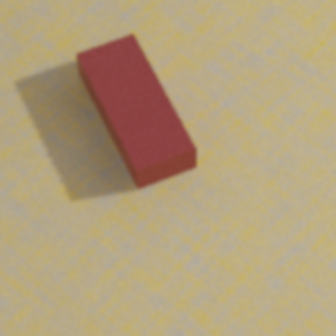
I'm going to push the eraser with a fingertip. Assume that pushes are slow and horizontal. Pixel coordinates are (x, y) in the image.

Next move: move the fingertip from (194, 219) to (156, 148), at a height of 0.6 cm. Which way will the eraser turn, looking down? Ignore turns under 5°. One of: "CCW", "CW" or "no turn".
no turn
